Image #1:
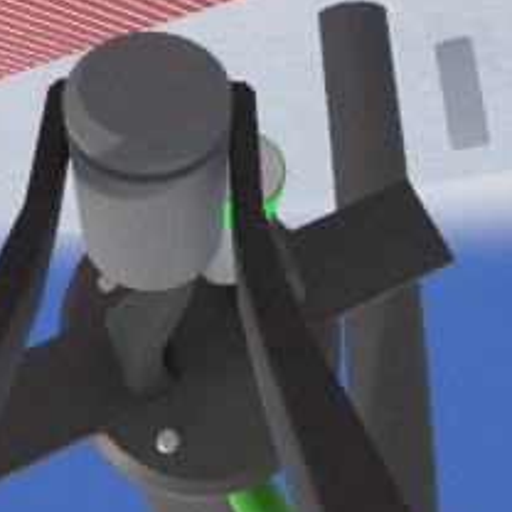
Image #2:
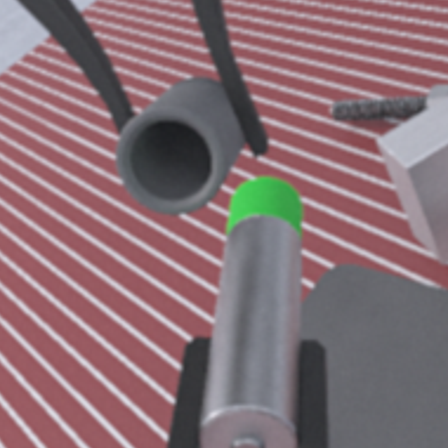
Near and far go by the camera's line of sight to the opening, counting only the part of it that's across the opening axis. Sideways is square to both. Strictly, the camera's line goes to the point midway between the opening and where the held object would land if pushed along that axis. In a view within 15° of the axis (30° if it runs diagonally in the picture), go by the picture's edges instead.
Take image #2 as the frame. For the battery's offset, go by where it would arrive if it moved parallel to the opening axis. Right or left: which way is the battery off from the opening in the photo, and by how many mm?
Right, 15.6 mm

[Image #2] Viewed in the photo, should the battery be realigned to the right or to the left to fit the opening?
Left

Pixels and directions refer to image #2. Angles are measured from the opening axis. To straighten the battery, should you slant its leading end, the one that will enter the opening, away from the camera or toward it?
away

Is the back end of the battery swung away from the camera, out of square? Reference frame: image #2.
Yes

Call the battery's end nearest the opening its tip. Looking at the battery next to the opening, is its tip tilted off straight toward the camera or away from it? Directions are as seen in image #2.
Its tip is tilted off toward the camera.

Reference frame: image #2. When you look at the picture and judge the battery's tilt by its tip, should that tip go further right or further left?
The tip should go further right.

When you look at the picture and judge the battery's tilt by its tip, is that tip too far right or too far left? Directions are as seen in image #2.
The tip is too far left.
